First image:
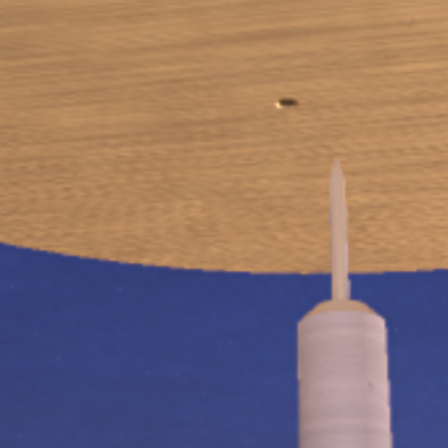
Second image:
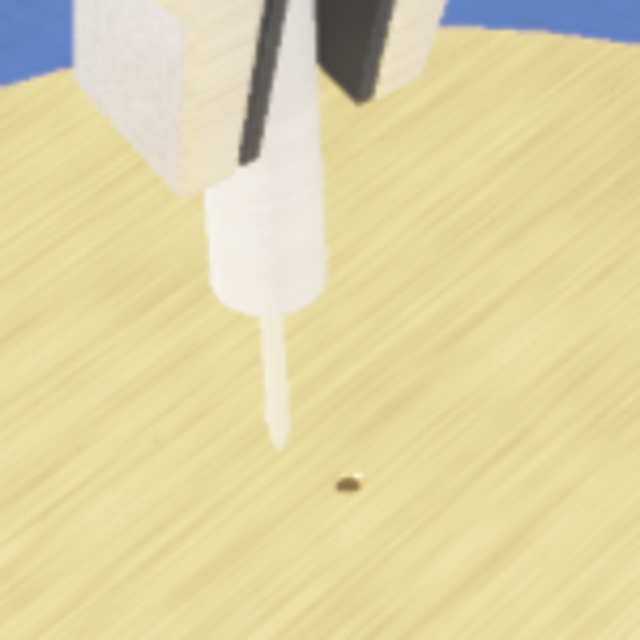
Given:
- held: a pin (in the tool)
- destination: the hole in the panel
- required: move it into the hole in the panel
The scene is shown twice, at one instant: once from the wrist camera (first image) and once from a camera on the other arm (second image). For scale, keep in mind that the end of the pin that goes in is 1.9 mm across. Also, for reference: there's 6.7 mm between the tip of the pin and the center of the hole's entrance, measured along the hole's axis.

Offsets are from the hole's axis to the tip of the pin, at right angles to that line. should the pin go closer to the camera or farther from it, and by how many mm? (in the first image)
closer to the camera, 2 mm
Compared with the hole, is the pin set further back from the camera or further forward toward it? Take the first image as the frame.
Further back
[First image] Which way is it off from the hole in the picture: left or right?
Right
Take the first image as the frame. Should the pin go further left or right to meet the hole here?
left
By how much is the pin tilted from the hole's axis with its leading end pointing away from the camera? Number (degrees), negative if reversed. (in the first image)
7
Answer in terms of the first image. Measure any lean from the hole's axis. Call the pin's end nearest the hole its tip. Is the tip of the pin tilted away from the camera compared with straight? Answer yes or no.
yes
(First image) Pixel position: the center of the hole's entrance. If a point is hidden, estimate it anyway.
(287, 103)
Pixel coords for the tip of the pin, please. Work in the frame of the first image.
(336, 158)
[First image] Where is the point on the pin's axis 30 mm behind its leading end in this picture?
(343, 402)
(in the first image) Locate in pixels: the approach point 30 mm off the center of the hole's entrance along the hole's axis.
(287, 347)
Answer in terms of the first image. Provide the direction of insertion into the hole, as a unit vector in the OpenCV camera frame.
[-0.01, -0.95, 0.31]
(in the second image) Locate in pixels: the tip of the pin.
(280, 449)
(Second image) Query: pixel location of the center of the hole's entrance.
(349, 483)
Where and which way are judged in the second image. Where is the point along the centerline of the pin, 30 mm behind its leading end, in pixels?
(264, 198)
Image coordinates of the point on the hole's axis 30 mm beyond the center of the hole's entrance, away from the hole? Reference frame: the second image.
(316, 220)
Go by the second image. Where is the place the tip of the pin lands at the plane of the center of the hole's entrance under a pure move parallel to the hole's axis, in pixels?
(288, 505)
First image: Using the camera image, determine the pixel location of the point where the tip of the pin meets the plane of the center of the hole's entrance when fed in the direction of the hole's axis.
(335, 108)
